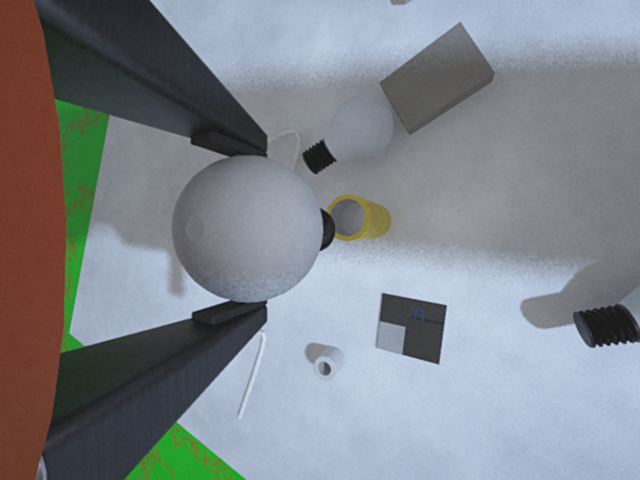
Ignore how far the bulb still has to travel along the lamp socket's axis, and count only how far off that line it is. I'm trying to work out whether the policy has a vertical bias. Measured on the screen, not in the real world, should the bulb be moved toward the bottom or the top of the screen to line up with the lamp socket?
Top

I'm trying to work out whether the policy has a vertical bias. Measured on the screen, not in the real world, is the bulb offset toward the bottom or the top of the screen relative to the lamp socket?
Bottom
